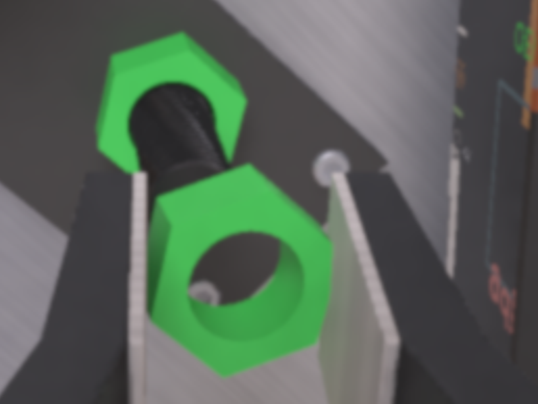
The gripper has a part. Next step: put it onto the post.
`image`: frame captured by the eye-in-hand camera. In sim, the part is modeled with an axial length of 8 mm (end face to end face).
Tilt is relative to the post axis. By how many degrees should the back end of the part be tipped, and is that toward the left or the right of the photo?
6°, toward the left.
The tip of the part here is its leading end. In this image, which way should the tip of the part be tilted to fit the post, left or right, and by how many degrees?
Right, 6 degrees
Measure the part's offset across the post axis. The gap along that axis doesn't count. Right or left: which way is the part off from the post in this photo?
It's off to the right.
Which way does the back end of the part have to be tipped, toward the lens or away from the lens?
Away from the lens
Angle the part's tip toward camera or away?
toward
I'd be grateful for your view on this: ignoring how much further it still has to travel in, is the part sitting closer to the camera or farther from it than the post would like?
farther
